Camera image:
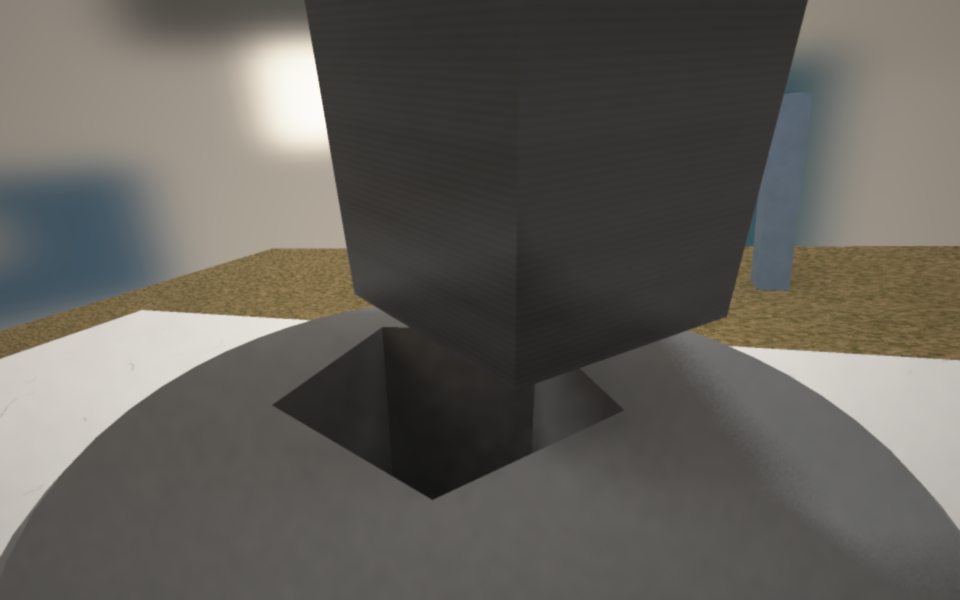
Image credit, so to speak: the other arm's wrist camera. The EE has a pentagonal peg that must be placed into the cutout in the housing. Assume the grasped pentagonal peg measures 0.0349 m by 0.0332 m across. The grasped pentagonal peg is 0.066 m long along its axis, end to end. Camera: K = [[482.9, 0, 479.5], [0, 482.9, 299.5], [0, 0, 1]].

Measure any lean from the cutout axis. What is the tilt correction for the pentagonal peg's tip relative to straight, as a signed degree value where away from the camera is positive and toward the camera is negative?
-10°
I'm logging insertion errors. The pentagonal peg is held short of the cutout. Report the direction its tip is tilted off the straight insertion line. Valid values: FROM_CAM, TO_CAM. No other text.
FROM_CAM
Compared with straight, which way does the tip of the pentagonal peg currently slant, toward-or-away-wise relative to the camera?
Away from the camera
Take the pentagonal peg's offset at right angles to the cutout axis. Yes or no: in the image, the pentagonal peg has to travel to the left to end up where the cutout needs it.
Yes
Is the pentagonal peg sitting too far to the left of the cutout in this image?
No
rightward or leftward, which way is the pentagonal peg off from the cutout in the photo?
rightward
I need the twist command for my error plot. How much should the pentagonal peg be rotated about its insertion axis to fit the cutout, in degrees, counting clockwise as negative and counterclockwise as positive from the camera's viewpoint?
9°
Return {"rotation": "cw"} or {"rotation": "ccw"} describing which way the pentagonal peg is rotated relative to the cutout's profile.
{"rotation": "cw"}
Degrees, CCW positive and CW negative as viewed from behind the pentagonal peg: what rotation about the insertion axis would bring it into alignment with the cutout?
9°
